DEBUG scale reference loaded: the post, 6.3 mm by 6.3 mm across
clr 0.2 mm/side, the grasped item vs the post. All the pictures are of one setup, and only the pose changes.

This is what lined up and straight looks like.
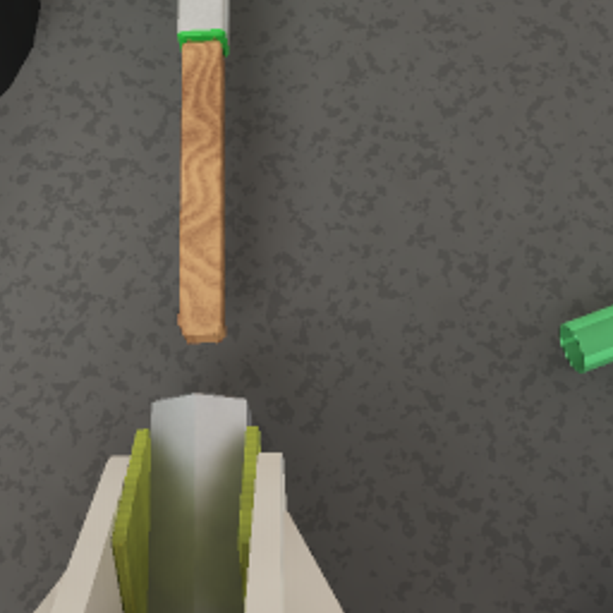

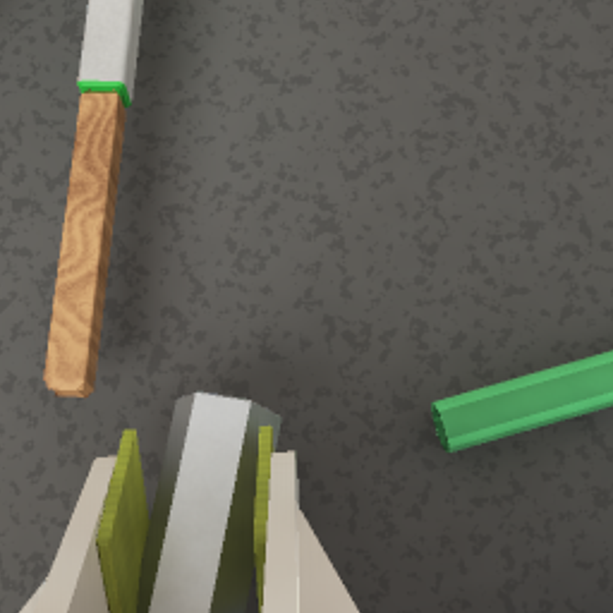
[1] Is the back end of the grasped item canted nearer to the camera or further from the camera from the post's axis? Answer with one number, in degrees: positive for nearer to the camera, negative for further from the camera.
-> -2
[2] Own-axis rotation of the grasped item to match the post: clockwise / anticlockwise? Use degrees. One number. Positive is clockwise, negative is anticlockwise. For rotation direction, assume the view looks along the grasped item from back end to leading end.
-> +31
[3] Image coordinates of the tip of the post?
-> (68, 393)
